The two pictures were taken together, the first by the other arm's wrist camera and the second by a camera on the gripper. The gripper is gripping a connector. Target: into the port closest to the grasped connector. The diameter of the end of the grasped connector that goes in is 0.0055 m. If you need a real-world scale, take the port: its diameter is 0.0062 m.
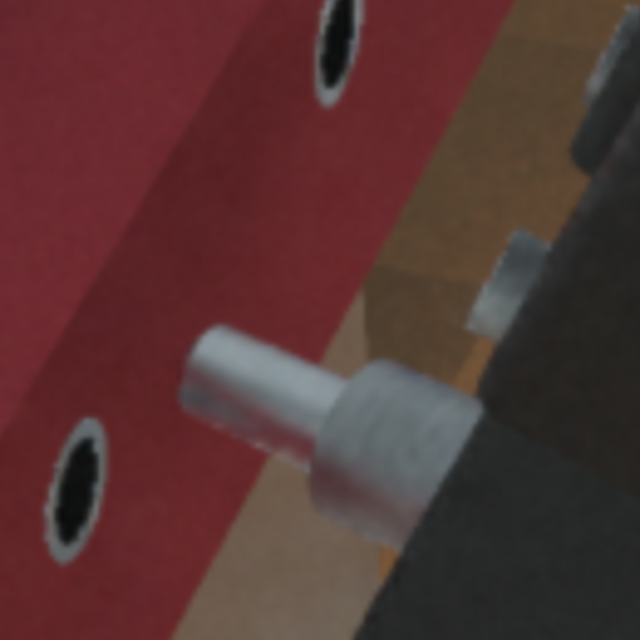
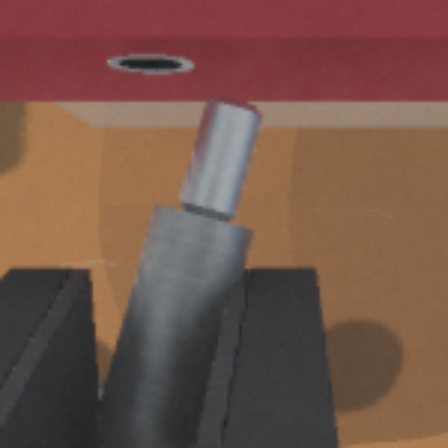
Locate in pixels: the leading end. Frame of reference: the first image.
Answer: [197, 365]
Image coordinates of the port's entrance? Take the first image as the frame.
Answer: [76, 490]
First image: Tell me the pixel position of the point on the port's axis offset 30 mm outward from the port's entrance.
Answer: [587, 607]
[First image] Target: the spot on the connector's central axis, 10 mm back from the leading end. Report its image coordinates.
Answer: [342, 432]
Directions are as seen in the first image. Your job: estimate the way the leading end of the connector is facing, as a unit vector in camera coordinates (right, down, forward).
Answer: [-0.82, -0.43, 0.39]
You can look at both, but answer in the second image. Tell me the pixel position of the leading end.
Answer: [237, 101]
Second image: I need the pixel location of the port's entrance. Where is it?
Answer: [151, 64]
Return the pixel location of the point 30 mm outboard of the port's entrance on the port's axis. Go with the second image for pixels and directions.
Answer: [144, 384]
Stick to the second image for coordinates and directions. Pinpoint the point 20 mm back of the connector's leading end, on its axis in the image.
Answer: [178, 314]
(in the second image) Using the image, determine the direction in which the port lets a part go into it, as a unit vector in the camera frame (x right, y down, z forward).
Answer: [0.00, -0.99, 0.11]
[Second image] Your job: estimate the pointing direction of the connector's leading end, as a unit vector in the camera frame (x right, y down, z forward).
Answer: [0.25, -0.96, 0.10]
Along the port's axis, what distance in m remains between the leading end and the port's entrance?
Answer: 0.0042 m
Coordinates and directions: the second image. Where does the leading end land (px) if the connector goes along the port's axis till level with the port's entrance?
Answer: [237, 57]
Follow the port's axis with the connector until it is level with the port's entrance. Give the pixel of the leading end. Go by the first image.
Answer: [129, 350]
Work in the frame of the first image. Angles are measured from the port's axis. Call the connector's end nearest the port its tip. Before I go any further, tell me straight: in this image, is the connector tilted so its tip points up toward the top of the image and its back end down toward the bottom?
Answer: Yes
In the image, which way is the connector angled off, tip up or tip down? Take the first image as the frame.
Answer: Tip up
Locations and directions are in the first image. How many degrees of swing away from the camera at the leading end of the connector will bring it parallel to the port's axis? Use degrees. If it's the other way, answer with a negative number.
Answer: -10
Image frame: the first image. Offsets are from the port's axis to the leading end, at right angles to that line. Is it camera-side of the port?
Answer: No.
